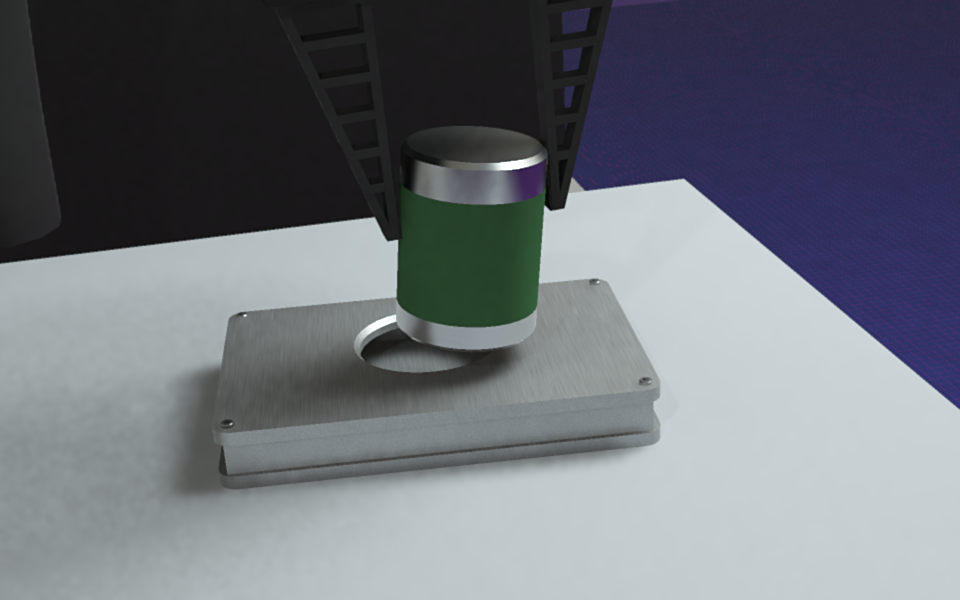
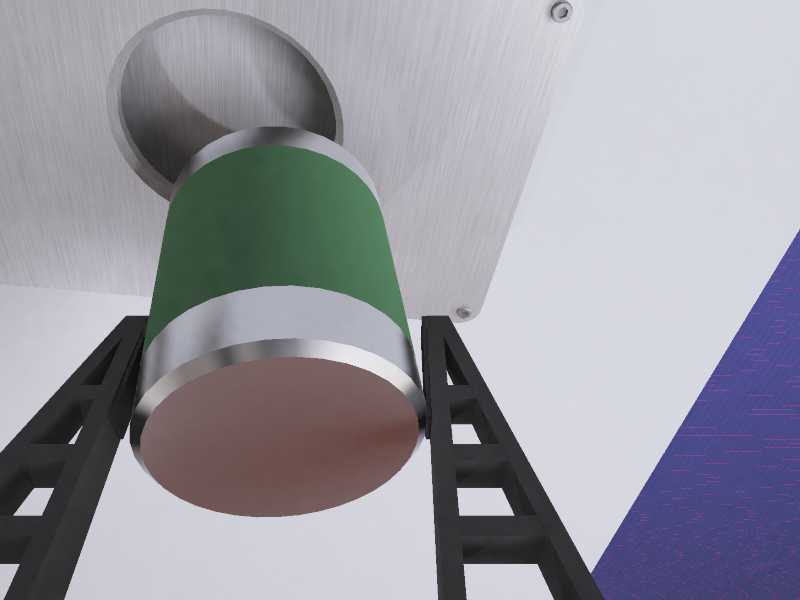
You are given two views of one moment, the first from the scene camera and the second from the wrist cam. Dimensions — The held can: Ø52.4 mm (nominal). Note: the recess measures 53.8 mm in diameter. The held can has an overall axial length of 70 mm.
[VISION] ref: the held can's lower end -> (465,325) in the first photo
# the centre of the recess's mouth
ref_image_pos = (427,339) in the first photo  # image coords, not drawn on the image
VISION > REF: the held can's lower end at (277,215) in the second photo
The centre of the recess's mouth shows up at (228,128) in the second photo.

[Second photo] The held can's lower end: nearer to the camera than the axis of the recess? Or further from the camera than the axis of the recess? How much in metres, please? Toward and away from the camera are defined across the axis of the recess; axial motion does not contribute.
0.0138 m further
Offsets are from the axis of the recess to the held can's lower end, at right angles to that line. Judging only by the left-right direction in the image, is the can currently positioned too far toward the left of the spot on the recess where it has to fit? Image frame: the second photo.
No
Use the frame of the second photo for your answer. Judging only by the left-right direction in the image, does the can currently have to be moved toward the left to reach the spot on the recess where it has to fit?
Yes
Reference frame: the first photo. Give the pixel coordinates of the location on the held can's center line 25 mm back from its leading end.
(468,263)
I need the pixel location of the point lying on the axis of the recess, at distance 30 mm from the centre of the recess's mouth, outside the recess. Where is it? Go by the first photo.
(422,267)
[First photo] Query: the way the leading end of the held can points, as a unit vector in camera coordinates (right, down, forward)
[-0.05, 0.92, 0.38]
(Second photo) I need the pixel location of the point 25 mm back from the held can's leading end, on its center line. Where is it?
(279,279)
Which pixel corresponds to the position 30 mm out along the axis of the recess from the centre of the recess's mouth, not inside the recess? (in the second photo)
(207,196)
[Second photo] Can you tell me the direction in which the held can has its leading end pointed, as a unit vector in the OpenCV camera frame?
[-0.15, -0.68, 0.72]
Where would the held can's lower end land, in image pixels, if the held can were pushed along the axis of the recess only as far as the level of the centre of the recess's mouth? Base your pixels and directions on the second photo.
(281,190)
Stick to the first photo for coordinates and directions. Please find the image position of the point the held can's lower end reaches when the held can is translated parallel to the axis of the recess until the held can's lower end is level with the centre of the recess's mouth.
(467,353)
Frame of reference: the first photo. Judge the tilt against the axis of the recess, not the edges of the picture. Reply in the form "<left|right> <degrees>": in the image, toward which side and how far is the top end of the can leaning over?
right 6
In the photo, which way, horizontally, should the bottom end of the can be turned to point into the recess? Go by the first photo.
Right
